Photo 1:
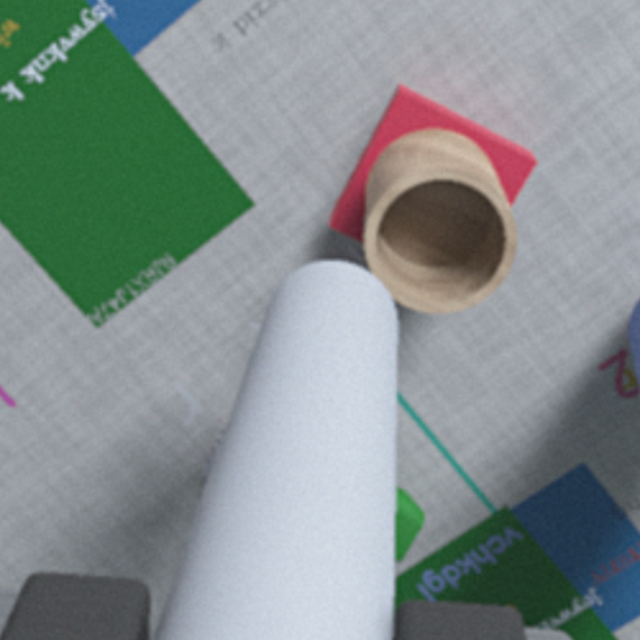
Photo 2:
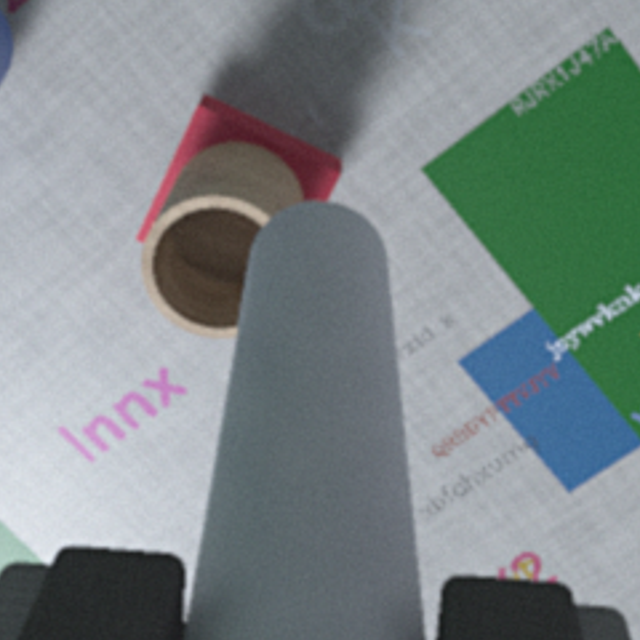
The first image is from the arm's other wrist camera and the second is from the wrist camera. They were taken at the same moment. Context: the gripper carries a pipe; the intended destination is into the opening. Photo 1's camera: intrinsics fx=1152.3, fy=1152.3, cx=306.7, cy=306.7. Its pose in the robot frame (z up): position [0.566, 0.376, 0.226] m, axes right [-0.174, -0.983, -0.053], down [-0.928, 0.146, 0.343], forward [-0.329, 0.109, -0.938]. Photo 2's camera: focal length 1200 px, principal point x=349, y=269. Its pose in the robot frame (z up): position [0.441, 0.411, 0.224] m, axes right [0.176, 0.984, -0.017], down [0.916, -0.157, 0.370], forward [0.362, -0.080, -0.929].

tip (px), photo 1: x=331, y=324
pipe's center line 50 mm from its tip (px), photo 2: x=312, y=442
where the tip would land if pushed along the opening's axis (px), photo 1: x=335, y=285
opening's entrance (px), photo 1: x=440, y=242
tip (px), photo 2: x=318, y=265
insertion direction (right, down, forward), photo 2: [0.02, -0.37, 0.93]
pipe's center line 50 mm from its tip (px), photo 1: x=305, y=471
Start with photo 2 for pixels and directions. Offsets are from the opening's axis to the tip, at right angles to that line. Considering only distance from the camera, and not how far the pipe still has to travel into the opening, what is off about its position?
It is too close to the camera
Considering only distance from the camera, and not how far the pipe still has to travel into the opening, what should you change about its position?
Move it farther from the camera
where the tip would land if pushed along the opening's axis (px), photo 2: x=323, y=224
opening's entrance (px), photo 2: x=217, y=269
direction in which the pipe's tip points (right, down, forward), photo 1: [0.08, -0.32, 0.94]
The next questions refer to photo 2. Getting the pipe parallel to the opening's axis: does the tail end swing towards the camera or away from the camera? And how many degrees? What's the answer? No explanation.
towards, 1°
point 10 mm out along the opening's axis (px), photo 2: x=209, y=292
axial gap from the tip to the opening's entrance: 18.3 mm
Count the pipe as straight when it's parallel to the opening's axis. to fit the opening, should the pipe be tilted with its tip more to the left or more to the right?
right
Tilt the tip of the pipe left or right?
Right
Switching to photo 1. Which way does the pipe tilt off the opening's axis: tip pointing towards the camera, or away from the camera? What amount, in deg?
away, 1°
